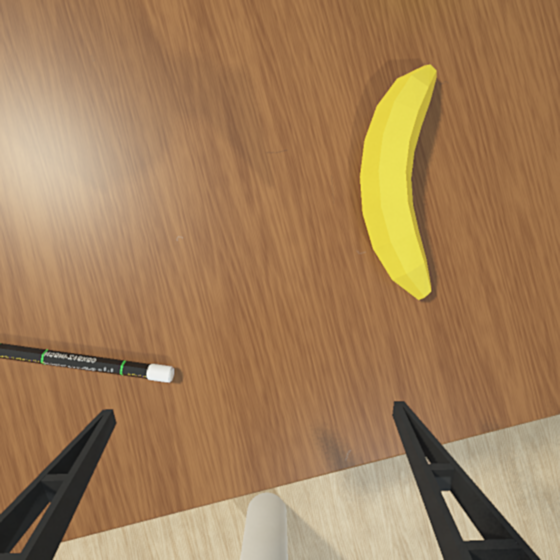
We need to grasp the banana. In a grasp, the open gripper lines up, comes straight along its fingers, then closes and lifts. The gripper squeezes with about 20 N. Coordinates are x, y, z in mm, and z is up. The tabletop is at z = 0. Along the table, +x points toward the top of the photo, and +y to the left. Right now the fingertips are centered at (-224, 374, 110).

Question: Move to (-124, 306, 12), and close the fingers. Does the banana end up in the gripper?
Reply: Yes.
